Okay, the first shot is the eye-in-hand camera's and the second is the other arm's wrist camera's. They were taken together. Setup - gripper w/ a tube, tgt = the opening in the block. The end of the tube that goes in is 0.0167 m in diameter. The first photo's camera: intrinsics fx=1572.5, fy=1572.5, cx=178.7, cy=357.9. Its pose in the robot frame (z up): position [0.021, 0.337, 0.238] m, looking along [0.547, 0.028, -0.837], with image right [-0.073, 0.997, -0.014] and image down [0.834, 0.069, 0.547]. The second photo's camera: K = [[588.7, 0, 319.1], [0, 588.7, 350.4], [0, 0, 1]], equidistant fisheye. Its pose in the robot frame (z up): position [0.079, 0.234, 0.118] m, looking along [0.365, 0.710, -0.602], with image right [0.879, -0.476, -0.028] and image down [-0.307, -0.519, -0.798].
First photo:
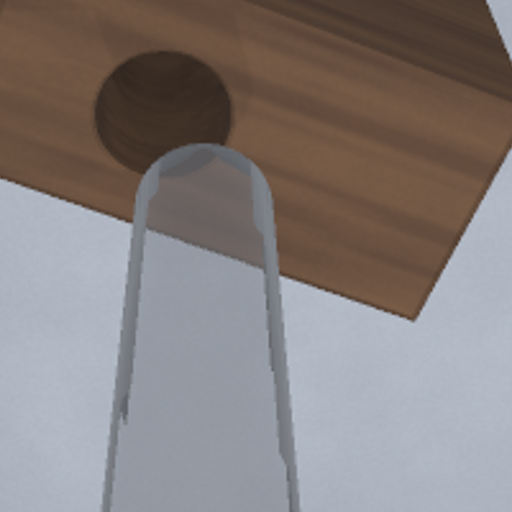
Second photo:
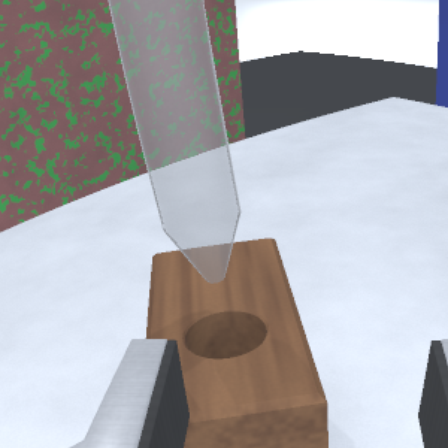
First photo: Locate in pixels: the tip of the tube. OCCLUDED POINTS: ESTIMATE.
(204, 163)

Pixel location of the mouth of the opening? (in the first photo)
(163, 117)

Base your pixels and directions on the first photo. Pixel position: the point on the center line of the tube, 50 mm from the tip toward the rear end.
(202, 342)

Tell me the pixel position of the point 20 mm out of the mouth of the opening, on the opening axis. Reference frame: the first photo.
(159, 185)

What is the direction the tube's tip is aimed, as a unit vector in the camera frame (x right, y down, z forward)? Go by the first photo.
[0.02, -0.47, 0.88]

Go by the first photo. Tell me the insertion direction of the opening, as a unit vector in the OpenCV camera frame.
[0.01, -0.55, 0.84]

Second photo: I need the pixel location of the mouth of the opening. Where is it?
(225, 332)

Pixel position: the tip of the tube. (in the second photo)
(215, 278)

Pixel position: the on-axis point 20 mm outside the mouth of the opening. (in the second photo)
(214, 252)

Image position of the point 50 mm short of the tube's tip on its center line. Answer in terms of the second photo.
(166, 54)

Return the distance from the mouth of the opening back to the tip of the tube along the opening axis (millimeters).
10.8 mm

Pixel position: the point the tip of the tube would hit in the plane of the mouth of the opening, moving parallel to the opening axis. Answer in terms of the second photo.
(221, 318)

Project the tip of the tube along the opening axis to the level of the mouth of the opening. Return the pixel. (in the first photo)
(204, 128)

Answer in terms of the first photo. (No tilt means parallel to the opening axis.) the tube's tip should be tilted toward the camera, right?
yes

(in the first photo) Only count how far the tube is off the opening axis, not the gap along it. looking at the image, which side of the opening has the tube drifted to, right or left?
right

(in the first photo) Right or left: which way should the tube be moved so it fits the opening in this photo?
left

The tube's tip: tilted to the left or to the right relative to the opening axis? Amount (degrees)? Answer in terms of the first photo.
0 degrees

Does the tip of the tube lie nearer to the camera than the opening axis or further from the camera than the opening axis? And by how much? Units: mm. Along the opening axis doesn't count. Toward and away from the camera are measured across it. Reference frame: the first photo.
Further, 1.4 mm

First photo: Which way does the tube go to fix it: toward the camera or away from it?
Toward the camera, 1.4 mm.

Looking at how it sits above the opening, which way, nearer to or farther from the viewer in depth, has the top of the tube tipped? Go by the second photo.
Toward the viewer

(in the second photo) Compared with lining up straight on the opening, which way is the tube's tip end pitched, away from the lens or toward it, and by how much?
Away from the lens, 2°
